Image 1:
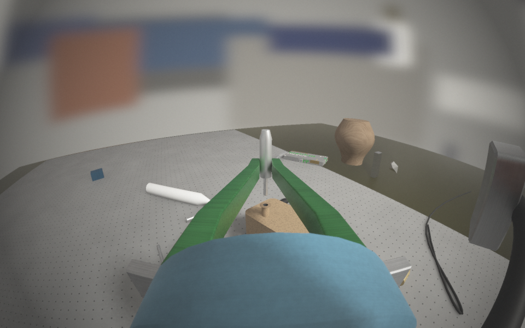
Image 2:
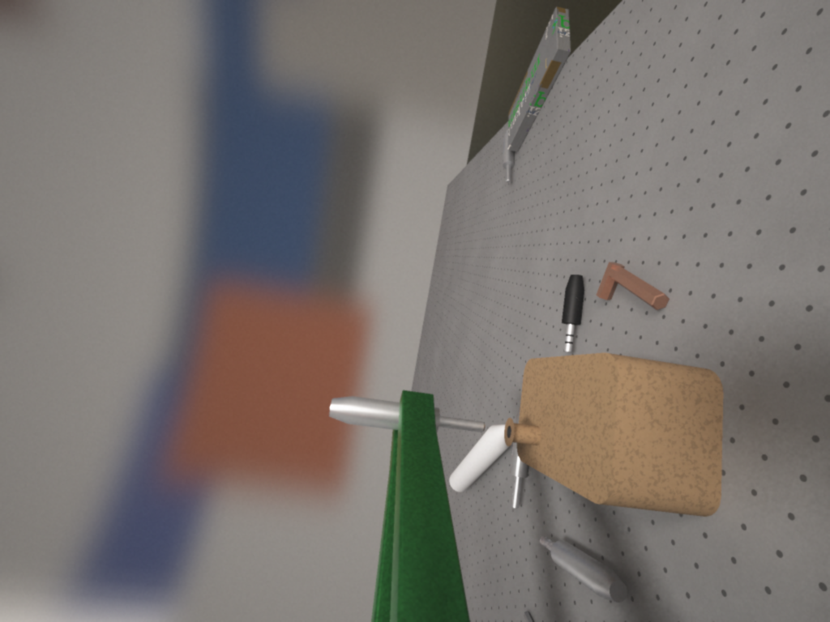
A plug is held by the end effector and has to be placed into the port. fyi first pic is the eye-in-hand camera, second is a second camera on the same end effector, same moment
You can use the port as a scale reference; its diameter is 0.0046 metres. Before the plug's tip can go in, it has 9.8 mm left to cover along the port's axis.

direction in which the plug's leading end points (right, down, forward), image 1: [0.00, 0.94, 0.33]
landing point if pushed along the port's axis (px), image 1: (265, 204)
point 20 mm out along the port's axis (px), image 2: (457, 425)
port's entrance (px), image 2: (509, 431)
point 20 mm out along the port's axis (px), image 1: (265, 184)
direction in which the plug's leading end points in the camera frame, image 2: [0.98, 0.15, 0.10]
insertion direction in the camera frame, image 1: [0.00, 0.94, 0.33]
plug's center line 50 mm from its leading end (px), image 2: (350, 409)
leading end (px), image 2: (483, 427)
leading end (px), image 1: (265, 194)
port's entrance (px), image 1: (265, 204)
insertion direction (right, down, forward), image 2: [0.98, 0.16, 0.10]
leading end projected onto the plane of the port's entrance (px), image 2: (508, 430)

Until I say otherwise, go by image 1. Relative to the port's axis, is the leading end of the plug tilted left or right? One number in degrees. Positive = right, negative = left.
0

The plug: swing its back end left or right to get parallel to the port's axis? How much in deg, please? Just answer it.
0 deg
